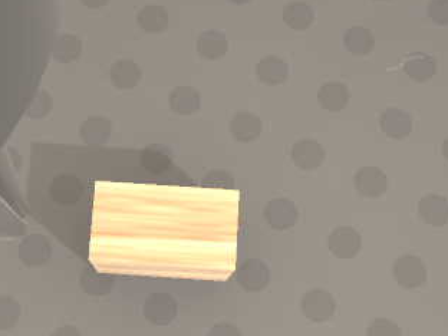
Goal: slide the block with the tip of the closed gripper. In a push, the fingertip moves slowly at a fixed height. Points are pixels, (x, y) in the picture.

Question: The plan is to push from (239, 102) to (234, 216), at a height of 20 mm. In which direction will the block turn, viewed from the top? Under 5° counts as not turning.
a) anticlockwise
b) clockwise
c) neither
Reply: b
